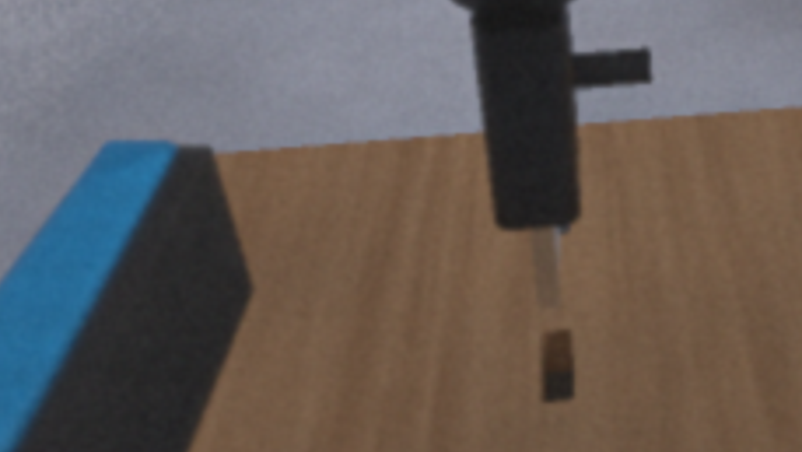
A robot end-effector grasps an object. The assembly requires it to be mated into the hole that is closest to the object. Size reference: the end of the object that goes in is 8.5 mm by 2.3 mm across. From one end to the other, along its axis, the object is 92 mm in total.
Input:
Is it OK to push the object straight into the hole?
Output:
Yes. It's lined up and straight, so slide it straight in.

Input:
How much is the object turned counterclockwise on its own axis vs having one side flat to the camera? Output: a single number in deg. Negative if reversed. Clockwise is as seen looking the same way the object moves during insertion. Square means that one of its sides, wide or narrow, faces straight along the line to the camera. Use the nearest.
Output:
-4
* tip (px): (549, 279)
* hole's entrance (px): (557, 364)
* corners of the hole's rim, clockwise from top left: (541, 331), (572, 328), (574, 400), (541, 403)
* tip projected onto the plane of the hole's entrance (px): (557, 362)
